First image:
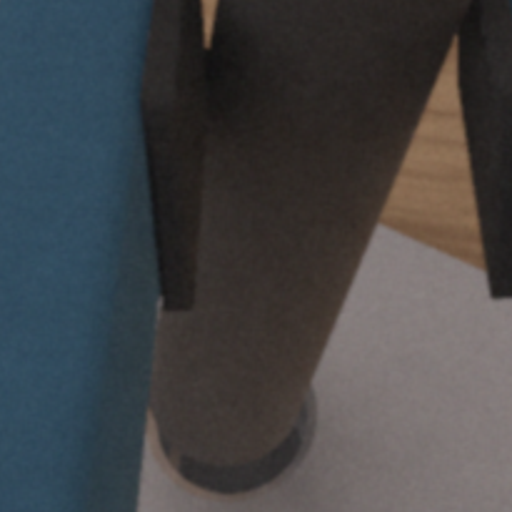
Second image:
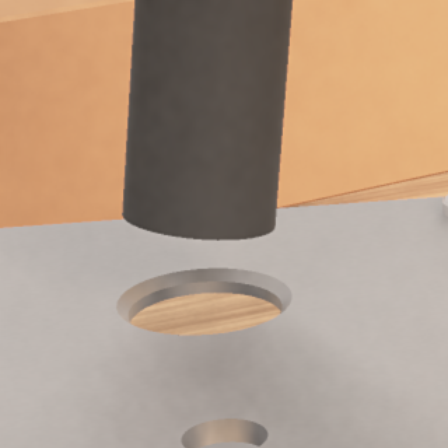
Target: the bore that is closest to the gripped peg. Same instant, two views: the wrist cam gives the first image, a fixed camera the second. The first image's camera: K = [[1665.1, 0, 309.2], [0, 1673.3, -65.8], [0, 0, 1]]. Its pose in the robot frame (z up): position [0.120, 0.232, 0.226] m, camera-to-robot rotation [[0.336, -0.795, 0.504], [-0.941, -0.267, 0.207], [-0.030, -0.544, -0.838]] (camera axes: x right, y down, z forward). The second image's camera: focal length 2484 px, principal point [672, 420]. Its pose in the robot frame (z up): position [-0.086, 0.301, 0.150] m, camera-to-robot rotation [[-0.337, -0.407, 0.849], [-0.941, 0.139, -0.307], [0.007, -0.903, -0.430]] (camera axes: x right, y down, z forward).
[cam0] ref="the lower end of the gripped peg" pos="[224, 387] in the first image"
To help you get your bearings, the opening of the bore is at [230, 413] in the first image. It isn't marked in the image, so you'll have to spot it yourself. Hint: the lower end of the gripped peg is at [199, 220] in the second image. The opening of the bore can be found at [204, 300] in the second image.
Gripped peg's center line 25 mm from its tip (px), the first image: [252, 295]
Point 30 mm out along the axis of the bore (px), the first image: [208, 316]
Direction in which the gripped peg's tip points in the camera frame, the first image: [-0.14, 0.56, 0.82]
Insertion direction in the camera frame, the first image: [0.03, 0.54, 0.84]
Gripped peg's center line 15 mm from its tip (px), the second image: [208, 83]
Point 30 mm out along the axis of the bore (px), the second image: [183, 35]
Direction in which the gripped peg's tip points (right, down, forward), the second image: [-0.12, 0.94, 0.31]
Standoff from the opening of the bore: 0.9 cm
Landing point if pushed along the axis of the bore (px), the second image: [205, 301]
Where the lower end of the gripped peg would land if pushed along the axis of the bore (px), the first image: [231, 415]
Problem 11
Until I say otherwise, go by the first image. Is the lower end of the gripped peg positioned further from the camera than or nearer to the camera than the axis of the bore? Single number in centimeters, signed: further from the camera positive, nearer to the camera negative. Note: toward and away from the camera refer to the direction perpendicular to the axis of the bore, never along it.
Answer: 0.0
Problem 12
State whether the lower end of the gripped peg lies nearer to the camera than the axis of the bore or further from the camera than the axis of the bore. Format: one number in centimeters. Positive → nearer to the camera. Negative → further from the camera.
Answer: 0.0
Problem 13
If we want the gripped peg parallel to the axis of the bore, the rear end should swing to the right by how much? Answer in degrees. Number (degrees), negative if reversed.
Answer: -10.0
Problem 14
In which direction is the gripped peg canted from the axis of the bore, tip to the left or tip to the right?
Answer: Left
